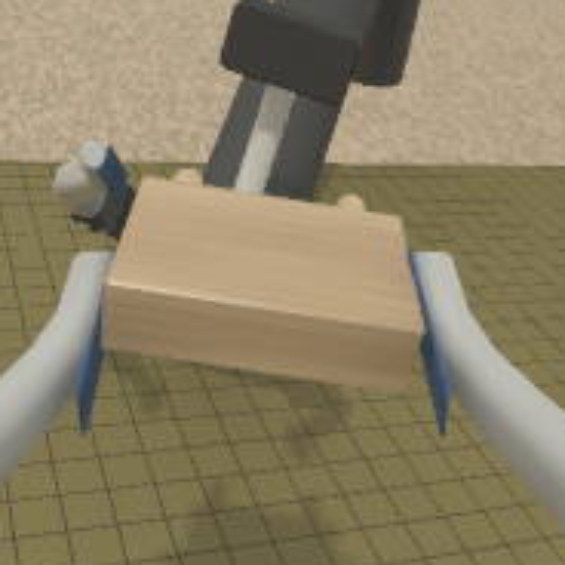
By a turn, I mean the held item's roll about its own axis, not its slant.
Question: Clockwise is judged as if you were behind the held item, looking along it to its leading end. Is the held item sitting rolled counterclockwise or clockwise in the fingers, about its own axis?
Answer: clockwise
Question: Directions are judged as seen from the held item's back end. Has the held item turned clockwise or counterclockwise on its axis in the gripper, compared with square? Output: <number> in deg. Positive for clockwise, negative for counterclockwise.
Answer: 9
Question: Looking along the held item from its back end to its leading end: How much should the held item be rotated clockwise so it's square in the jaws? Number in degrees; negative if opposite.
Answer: -9
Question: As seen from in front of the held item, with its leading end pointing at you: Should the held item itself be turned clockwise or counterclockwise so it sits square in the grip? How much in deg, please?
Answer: 9 deg clockwise
